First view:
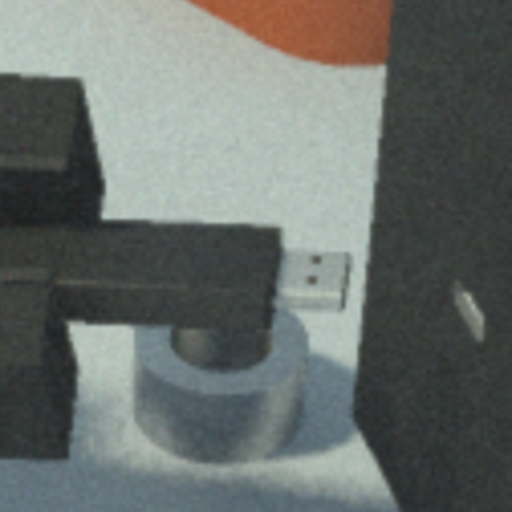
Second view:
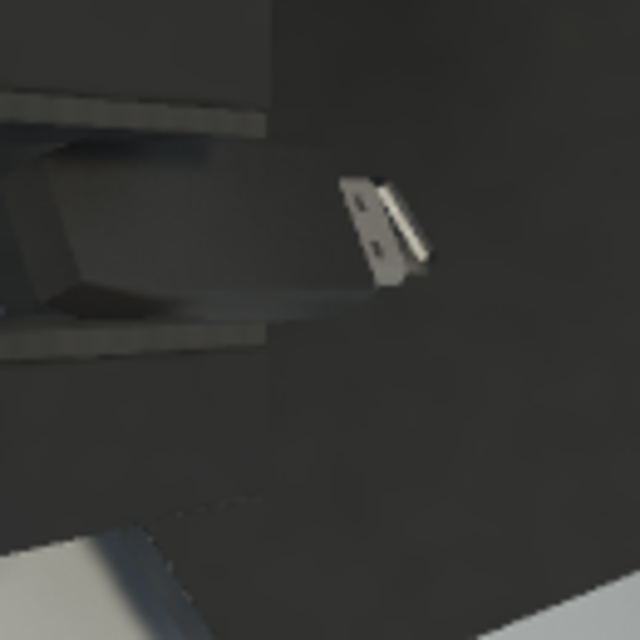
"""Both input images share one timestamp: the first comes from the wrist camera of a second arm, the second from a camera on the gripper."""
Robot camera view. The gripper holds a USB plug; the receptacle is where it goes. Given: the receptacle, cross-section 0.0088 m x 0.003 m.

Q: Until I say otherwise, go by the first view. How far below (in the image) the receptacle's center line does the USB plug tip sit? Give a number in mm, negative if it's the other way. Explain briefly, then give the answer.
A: Tip at (347, 281), receptacle at (468, 310)
Gap along the axis ≈ 12.4 mm
Pushed straight in, it lands at (465, 265)
Its miss has a component of 45.2 px up in the image
Scale that way ≈ 10.04 px/mm
Offset = 45.2 / 10.04 = 4.5 mm
=> -4.5

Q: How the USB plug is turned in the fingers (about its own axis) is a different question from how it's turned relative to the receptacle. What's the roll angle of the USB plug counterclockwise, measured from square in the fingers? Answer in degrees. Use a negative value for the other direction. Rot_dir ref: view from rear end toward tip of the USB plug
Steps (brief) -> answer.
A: Across its tip, its midline runs from (347, 292) to (347, 271)
Square in the fingers, that would run from (348, 288) to (347, 275)
So it's rolled about 24° counterclockwise
=> 24

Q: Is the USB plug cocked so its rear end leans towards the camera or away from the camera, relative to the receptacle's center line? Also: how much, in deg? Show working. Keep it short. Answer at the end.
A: If it were straight, the USB plug would be seen about 73° from end-on
It's seen about 94° from end-on
Its rear end leans 94 - 73 = 21° away from the camera, so its tip points towards the camera
=> Away, 21 degrees

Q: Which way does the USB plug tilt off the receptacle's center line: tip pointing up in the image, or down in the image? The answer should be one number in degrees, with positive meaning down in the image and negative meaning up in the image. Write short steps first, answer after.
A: Tip at (347, 281)
30 mm back along its center line: (50, 268)
If it were straight, that would be at (53, 323)
The difference has a component of 56.4 px up in the image
At about 10.18 px/mm, that's 56.4 / 10.18 = 5.5 mm
Its rear end leans asin(5.5 / 30) = 11° that way, so its tip points down in the image
=> 11
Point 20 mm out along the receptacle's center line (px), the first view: (278, 337)
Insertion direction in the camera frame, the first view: [0.97, -0.16, 0.18]
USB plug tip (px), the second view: (379, 233)
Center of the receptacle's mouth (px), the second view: (399, 226)
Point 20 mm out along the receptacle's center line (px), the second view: (317, 316)
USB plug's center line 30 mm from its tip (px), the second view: (122, 230)
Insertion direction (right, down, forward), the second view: [0.36, -0.33, 0.87]
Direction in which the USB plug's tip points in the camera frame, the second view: [0.60, 0.00, 0.80]
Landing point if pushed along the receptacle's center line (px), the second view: (426, 181)

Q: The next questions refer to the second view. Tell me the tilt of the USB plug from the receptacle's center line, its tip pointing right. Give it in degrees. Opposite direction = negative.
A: 17

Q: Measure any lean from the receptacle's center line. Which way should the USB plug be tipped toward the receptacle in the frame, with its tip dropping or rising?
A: rising

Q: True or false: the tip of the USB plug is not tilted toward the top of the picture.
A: True
